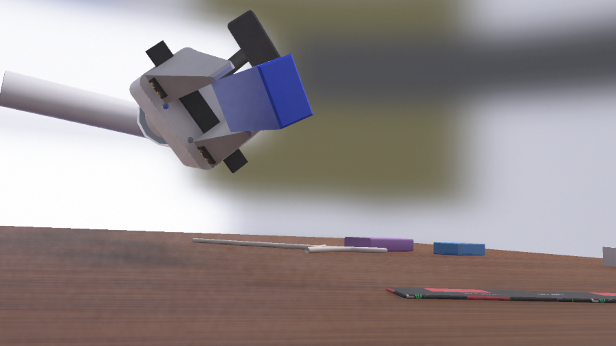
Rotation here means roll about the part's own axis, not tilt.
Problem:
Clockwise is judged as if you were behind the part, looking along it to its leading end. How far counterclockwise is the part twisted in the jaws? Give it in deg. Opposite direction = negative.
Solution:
+13

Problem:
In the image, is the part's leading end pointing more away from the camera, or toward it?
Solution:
toward

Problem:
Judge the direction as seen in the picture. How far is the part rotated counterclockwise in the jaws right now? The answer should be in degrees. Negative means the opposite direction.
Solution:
-13

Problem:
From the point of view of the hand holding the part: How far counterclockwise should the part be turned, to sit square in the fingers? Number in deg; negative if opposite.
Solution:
-13
